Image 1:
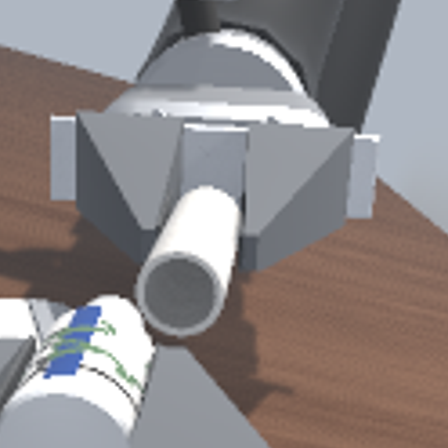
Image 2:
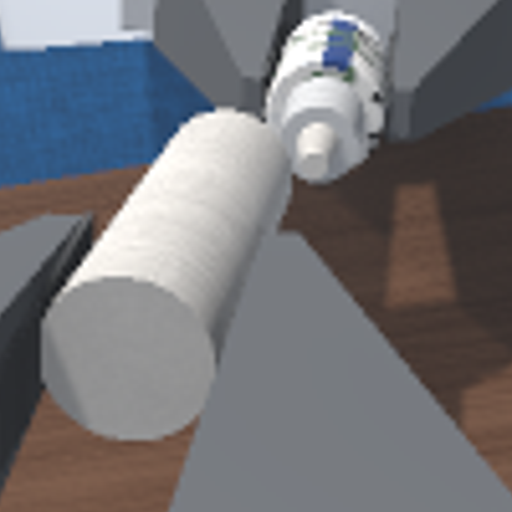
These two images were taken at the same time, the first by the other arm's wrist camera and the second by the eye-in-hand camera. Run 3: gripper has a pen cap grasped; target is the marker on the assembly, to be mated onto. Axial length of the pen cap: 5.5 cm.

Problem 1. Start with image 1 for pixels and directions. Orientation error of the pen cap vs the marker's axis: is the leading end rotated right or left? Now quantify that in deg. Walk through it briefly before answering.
Leading end at (179, 294)
50 mm back along its center line: (204, 228)
If it were straight, that would be at (194, 225)
The difference has a component of 10.9 px right
At about 4.43 px/mm, that's 10.9 / 4.43 = 2.5 mm
Its back end leans asin(2.5 / 50) = 3° that way, so its leading end points left
Final answer: left, 3°

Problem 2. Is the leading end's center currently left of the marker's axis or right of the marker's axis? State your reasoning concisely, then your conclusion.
Leading end at (179, 294), marker at (118, 307)
Gap along the axis ≈ 8.0 mm
Pushed straight on, it lands at (176, 308)
Its miss has a component of 56.2 px right
Scale that way ≈ 5.79 px/mm
Offset = 56.2 / 5.79 = 9.7 mm
Final answer: right

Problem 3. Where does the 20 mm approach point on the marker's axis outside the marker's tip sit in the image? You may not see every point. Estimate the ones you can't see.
(131, 274)

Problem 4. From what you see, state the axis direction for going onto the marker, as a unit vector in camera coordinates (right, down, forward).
[-0.02, 0.43, -0.90]

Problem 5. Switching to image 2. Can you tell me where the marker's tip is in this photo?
(314, 165)

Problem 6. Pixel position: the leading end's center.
(229, 173)

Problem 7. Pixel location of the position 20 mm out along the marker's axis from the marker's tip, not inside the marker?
(303, 215)

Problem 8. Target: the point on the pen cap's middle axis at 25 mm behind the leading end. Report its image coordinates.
(190, 242)

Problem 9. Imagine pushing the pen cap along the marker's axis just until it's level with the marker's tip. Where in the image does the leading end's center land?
(236, 155)
